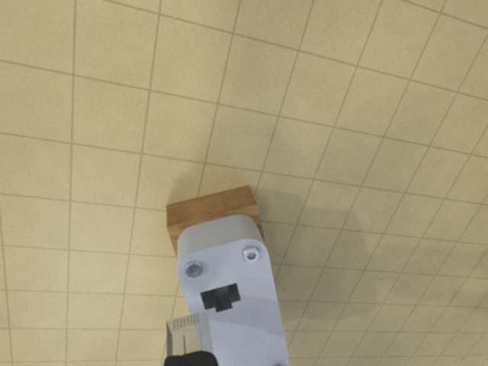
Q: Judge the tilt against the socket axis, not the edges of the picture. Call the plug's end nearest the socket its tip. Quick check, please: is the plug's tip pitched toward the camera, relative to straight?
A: Yes

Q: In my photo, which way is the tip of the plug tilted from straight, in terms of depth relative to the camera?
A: Toward the camera

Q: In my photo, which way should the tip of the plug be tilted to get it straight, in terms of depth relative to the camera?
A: Away from the camera

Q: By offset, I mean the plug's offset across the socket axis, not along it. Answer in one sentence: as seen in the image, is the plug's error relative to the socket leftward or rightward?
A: Its error is leftward.

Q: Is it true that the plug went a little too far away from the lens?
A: Yes
